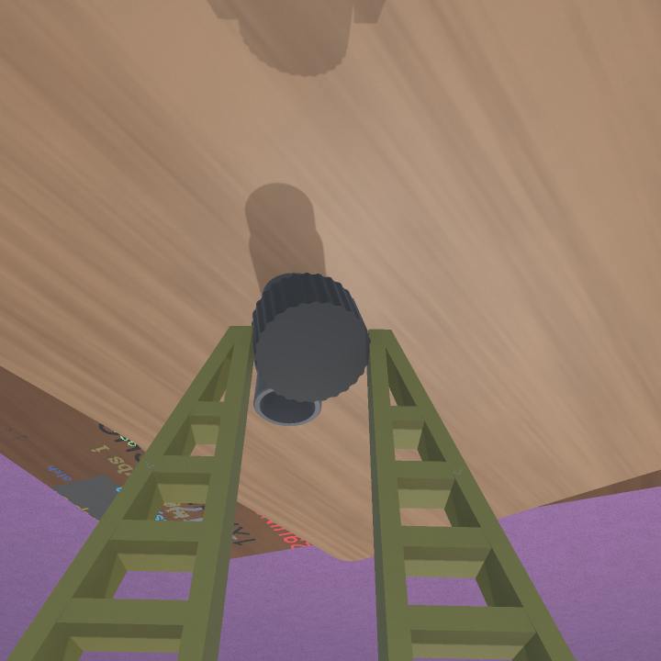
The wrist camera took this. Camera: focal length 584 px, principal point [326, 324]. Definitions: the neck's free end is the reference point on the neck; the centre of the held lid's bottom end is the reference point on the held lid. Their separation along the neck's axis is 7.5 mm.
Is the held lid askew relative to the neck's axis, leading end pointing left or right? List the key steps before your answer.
Leading end at [305, 322]
10 mm back along its center line: [310, 342]
If it were straight, that would be at [303, 353]
The difference has a component of 6.2 px right
At about 4.42 px/mm, that's 6.2 / 4.42 = 1.4 mm
Its rear end leans asin(1.4 / 10) = 8° that way, so its leading end points left
Answer: left

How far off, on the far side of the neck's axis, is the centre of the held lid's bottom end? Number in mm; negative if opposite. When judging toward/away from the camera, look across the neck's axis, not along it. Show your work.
Leading end at [305, 322], neck at [287, 407]
Gap along the axis ≈ 7.5 mm
Pushed straight on, it lands at [306, 300]
Its miss has a component of 106.2 px to the near side
Scale that way ≈ 2.41 px/mm
Offset = 106.2 / 2.41 = 44.1 mm
Answer: -44.1

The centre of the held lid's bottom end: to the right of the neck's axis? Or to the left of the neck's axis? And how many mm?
right, 3.3 mm

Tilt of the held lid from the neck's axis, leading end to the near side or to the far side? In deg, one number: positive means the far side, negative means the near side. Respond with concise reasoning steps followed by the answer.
If it were straight, the held lid would be seen about 45° from end-on
It's seen about 29° from end-on
Its rear end leans 45 - 29 = 16° to the near side, so its leading end points to the far side
Answer: +16

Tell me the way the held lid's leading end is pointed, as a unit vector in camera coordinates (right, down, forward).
[-0.15, -0.47, 0.87]
